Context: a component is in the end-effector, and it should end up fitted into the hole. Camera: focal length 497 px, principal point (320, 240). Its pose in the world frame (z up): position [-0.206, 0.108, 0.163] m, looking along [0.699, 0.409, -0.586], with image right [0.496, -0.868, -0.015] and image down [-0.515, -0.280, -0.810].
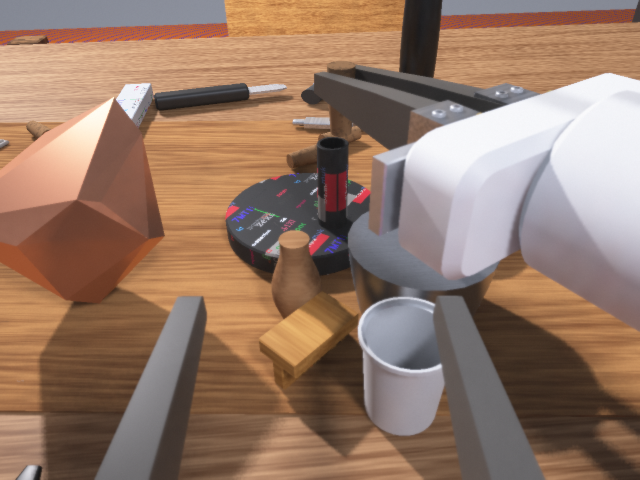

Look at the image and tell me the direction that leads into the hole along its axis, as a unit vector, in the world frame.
[0.00, 0.00, -1.00]
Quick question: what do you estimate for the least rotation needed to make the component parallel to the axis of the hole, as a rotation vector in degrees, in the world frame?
[0, 1, 0]
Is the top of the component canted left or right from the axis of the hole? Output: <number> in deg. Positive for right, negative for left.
0
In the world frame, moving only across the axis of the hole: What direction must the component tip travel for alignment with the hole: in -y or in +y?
+y
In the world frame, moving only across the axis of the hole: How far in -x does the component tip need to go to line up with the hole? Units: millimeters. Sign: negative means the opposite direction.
1.7
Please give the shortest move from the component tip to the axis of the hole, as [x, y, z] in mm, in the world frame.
[-1.7, 3.6, 0.0]
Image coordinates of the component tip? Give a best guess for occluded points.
(341, 132)
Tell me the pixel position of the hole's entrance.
(332, 143)
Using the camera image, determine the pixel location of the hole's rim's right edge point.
(345, 143)
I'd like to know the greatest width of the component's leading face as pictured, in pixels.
21 px
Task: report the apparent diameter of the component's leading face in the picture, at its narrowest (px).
9 px
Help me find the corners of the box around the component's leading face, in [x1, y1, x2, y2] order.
[330, 128, 351, 136]
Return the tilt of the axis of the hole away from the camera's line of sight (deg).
65°
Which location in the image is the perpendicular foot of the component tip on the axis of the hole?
(332, 132)
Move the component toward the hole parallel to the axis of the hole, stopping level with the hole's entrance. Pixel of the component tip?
(340, 143)
